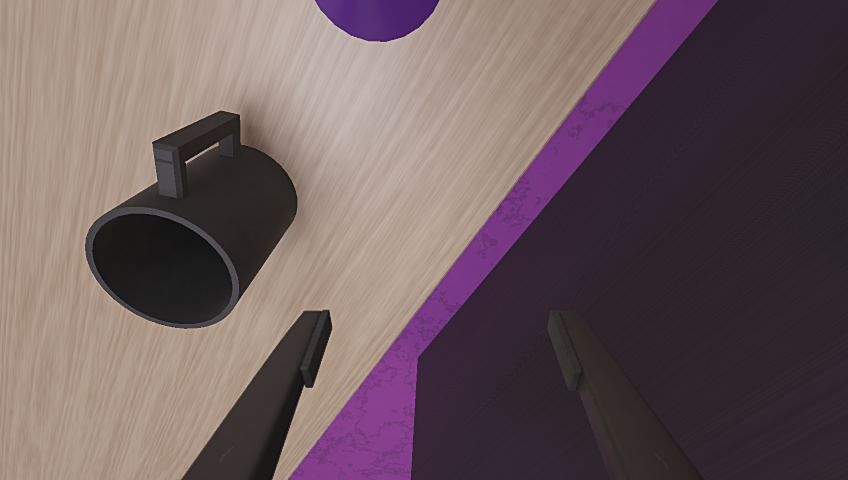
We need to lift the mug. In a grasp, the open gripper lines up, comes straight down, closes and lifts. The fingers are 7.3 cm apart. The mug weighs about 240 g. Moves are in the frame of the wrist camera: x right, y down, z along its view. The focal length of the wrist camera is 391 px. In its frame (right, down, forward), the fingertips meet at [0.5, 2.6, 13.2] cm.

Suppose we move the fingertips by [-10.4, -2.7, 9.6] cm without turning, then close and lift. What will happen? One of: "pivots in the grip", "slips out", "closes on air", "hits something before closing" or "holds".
holds
